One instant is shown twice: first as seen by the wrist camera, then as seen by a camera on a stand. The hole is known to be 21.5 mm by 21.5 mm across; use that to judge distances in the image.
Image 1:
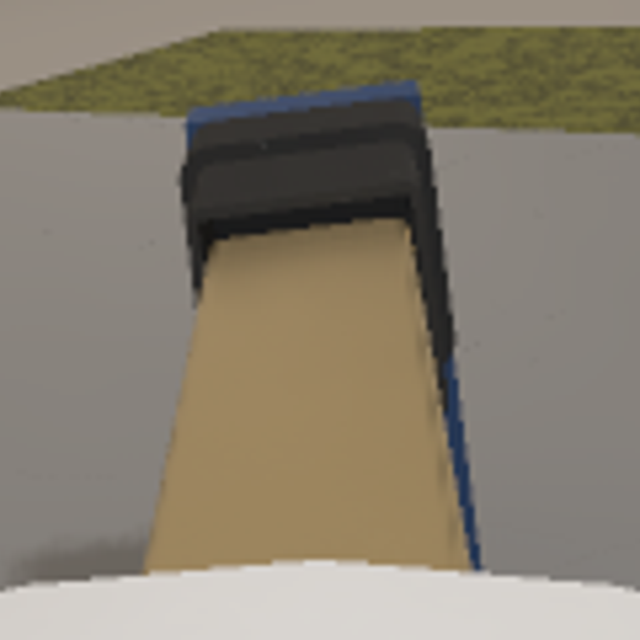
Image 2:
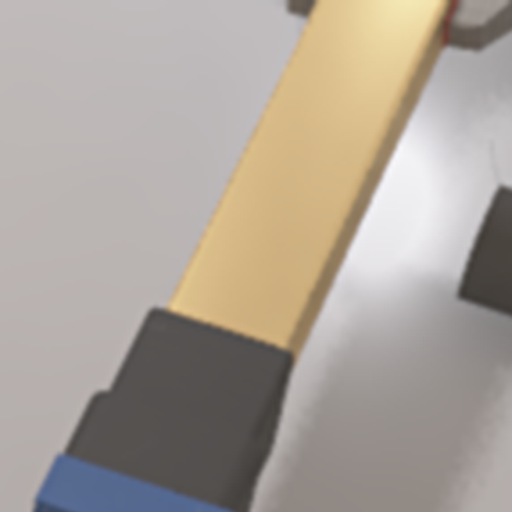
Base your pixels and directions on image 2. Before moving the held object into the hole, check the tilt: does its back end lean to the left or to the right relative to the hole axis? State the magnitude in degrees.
0.0 deg
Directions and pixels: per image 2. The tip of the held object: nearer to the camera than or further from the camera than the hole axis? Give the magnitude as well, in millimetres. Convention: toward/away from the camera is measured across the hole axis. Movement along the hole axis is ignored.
further, 1 mm
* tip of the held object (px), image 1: (320, 328)
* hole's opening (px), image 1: (317, 314)
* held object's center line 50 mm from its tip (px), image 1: (320, 523)
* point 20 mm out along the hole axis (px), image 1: (317, 376)
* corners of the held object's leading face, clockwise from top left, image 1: (207, 241), (407, 215), (433, 415), (233, 441)
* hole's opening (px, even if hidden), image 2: (211, 380)
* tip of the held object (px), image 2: (215, 371)
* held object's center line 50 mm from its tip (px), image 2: (315, 162)
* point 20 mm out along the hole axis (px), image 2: (252, 295)
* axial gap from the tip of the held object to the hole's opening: 3 mm
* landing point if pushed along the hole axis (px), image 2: (209, 383)
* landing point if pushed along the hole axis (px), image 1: (320, 320)
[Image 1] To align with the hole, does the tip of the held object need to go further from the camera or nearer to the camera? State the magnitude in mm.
nearer, 1 mm
